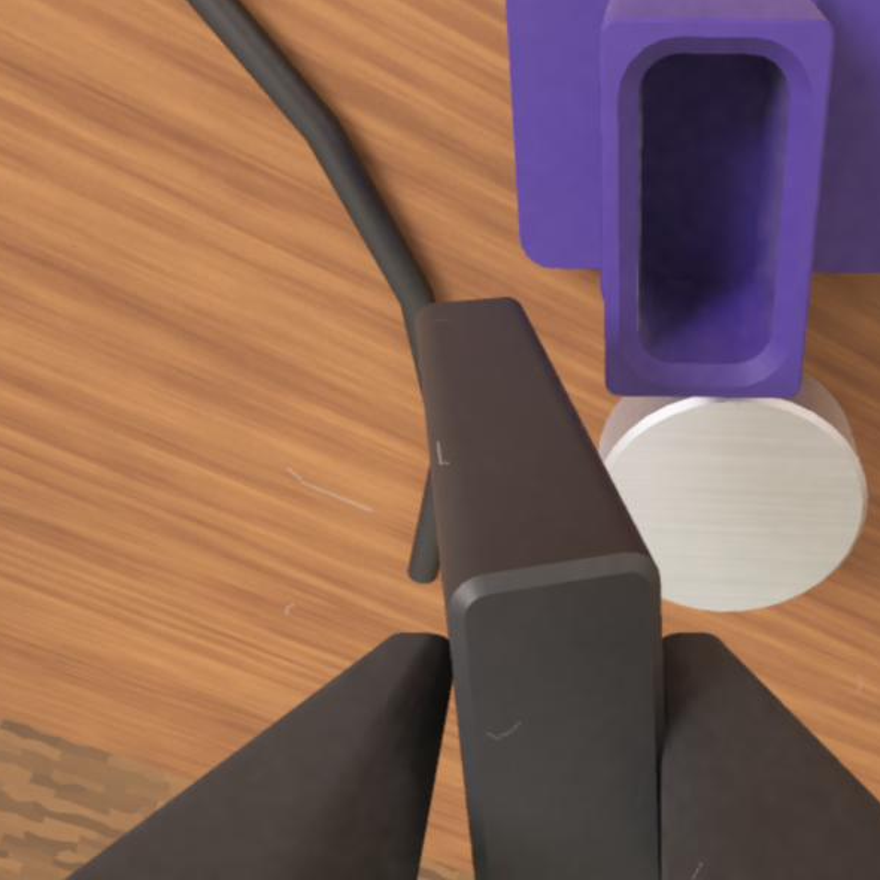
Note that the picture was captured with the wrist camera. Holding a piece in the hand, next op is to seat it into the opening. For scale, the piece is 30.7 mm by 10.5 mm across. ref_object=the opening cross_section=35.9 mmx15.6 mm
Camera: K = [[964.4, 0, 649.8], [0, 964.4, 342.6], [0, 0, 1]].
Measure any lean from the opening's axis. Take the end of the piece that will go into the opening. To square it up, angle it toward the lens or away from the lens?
Toward the lens

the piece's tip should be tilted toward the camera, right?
yes

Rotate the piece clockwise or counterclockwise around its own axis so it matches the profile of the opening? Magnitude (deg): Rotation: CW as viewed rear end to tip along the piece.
clockwise, 1 degree

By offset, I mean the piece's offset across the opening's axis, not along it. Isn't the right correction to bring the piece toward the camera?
Yes

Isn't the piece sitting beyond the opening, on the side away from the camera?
Yes

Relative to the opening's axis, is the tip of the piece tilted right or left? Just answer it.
left

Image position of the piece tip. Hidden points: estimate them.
[480, 443]

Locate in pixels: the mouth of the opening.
[709, 228]

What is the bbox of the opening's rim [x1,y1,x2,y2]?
[636, 56, 796, 373]

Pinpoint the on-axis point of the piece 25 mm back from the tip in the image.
[510, 567]

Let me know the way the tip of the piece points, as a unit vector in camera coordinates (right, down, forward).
[-0.26, -0.29, 0.92]

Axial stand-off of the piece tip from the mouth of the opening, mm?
16 mm

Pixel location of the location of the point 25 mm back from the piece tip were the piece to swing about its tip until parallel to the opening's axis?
[428, 622]

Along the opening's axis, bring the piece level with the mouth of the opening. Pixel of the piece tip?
[503, 366]
